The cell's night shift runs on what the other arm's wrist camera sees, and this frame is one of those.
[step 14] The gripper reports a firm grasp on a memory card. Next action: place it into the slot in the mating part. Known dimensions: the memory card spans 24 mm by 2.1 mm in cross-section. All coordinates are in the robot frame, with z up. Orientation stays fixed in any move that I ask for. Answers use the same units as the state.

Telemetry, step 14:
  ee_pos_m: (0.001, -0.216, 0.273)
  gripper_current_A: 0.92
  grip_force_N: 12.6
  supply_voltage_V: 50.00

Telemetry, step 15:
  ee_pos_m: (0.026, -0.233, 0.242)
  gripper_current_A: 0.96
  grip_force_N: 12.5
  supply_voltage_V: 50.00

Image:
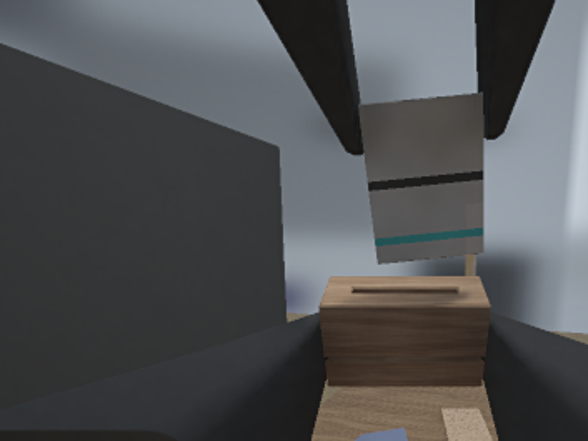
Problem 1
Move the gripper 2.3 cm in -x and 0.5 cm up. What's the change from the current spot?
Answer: (-0.023, 0.000, 0.005)
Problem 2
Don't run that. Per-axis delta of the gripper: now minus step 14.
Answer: (0.025, -0.017, -0.031)
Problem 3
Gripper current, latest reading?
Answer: 0.96 A
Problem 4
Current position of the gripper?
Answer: (0.026, -0.233, 0.242)
